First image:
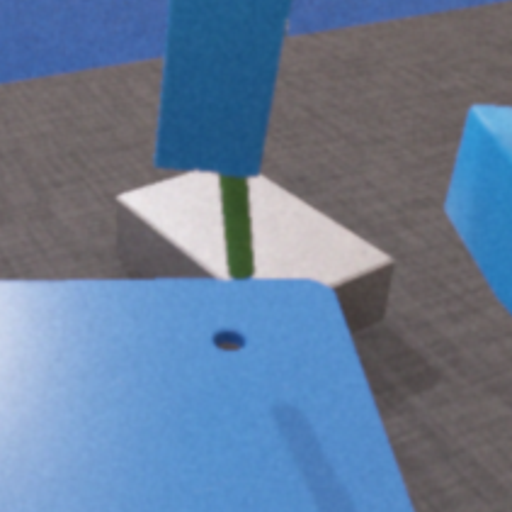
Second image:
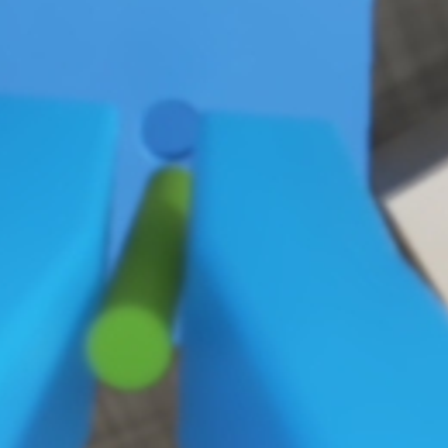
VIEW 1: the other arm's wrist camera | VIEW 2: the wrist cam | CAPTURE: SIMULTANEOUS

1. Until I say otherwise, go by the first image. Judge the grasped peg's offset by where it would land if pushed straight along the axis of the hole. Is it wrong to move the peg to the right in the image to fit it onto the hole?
Yes
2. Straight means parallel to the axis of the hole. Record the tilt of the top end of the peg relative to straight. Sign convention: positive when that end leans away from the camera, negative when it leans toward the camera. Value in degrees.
-2°
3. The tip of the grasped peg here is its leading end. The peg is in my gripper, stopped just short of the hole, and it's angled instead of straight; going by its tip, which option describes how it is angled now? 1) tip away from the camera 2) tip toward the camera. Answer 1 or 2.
1
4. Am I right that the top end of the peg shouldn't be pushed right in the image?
No
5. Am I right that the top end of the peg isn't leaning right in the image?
Yes
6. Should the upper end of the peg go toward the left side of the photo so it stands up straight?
No
